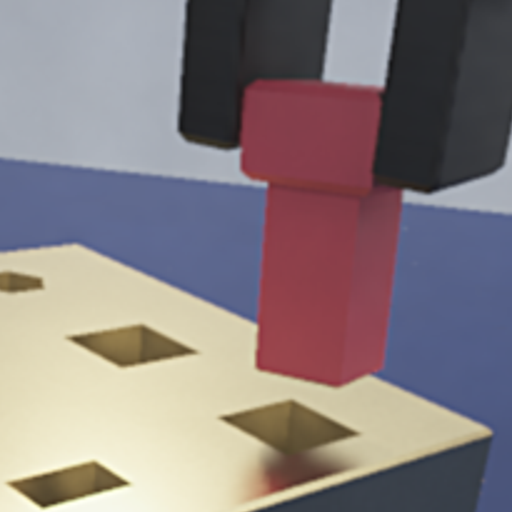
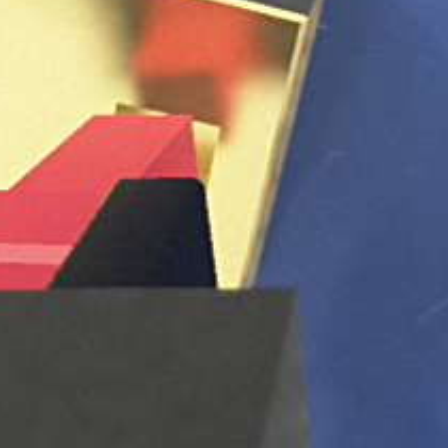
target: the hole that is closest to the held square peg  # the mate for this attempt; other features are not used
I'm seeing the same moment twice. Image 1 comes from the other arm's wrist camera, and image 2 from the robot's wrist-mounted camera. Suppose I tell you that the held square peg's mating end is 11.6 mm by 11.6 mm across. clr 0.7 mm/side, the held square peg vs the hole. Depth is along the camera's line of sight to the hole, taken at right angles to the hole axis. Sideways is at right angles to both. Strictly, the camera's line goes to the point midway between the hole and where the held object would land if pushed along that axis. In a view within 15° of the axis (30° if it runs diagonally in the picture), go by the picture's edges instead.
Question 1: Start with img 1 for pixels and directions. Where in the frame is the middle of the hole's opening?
(289,425)
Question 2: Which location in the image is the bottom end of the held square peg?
(319,370)
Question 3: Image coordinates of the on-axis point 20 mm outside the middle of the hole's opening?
(310,263)
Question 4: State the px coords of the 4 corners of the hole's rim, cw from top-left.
(215,417), (291,398), (363,434), (287,456)
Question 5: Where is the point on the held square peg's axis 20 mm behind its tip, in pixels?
(335,200)
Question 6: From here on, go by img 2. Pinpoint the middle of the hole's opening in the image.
(160,159)
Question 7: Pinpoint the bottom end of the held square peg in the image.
(149,159)
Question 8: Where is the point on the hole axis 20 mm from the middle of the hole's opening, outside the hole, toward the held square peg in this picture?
(102,255)
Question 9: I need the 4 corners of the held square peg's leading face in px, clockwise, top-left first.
(99,116), (189,117), (199,202), (111,200)
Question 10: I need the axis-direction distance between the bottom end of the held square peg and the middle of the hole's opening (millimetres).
7
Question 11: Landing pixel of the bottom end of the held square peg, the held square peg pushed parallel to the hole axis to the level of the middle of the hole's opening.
(166,133)
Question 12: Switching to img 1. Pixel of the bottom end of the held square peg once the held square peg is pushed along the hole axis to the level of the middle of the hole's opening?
(312,420)
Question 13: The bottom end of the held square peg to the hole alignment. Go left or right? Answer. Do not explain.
left
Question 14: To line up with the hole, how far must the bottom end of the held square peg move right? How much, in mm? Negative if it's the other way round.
-3
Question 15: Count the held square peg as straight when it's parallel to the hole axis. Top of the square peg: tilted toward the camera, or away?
Away
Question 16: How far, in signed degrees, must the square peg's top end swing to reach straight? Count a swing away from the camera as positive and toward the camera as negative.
-5°
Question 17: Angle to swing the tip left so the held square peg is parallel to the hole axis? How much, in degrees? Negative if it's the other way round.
2
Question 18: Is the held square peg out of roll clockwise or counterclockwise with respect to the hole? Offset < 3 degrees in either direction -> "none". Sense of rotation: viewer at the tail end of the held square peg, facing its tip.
counterclockwise
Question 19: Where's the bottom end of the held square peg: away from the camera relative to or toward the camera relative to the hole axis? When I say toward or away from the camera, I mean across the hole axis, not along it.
away
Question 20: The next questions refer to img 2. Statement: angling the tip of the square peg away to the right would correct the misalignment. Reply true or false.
false
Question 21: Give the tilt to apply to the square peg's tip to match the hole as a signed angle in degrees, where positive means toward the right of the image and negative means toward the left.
-5°
